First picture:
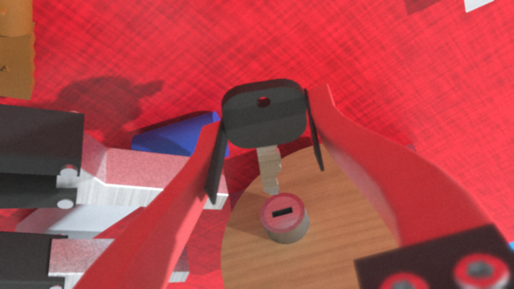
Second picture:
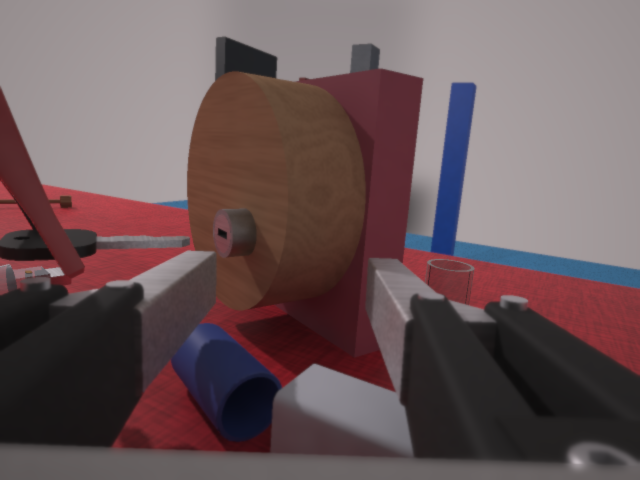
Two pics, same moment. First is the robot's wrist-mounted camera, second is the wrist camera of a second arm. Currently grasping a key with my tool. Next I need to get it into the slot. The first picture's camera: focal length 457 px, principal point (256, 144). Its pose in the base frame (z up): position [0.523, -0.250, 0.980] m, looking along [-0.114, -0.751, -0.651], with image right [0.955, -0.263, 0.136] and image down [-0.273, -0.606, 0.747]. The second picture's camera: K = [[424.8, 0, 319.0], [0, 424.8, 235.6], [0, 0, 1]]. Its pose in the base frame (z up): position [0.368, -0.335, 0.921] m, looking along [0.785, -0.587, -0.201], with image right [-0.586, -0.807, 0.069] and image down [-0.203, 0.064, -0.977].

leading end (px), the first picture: (274, 191)
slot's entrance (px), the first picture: (282, 212)
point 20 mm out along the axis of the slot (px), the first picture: (269, 183)
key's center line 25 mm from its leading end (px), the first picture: (268, 147)
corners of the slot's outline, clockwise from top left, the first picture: (271, 211), (291, 206), (293, 212), (272, 218)
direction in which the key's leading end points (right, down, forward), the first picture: [0.10, 0.63, 0.77]
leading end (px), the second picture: (189, 240)
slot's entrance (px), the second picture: (222, 233)
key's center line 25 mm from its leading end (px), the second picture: (106, 242)
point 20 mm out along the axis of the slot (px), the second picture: (164, 237)
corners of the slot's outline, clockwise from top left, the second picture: (218, 227), (227, 232), (226, 239), (217, 235)
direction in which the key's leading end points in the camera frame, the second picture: [0.89, -0.02, 0.45]
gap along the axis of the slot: 11.7 mm
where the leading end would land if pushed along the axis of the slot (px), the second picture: (222, 238)
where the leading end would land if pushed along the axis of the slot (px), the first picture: (281, 208)
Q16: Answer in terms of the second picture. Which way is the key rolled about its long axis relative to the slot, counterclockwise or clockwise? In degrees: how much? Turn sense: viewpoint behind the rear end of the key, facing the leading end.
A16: 1 degree clockwise
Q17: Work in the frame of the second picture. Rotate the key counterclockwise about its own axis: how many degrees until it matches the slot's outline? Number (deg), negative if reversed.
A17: 1
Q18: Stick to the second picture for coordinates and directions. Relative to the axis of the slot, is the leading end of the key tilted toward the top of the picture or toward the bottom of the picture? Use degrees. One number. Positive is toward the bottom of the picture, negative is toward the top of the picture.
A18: 3
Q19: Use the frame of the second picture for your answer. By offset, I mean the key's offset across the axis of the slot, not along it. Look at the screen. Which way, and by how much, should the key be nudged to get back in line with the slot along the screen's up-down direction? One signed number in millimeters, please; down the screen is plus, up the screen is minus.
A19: -1.7 mm
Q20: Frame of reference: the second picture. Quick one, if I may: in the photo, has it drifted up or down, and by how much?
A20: Down, 1.7 mm
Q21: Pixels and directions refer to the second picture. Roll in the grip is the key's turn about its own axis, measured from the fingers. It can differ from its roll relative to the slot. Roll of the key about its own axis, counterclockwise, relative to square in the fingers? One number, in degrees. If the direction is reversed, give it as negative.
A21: 0
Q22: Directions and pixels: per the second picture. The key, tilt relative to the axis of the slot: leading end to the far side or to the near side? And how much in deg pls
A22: 9 degrees to the near side
